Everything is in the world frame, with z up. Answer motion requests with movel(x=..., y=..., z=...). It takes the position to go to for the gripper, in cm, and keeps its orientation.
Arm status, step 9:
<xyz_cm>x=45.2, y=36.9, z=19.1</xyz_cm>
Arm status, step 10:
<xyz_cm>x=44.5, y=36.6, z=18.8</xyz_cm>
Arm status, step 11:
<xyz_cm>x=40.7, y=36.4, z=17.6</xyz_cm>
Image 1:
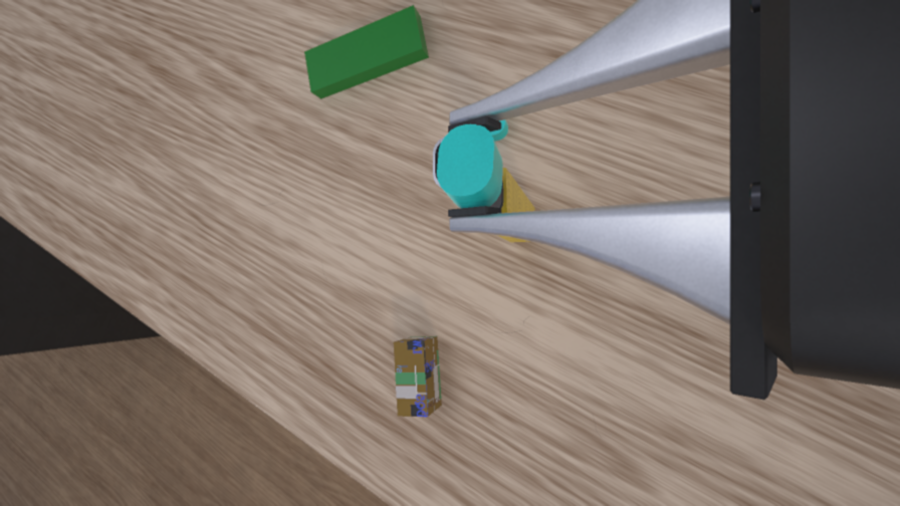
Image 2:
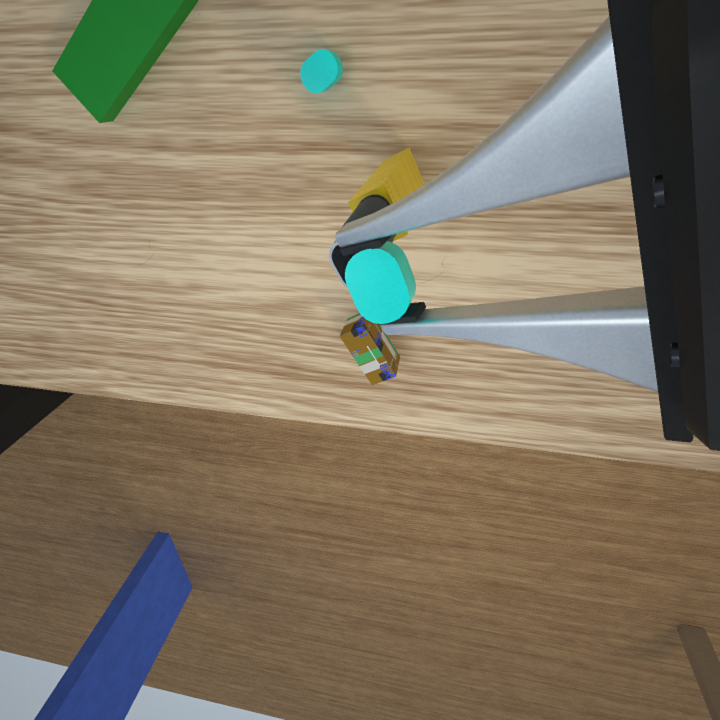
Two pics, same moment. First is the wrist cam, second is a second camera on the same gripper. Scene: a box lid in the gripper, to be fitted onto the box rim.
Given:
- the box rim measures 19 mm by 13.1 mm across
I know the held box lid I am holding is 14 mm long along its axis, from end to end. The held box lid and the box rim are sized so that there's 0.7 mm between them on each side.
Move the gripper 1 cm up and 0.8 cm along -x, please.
movel(x=39.9, y=36.4, z=18.6)

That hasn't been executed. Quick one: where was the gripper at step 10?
x=44.5, y=36.6, z=18.8
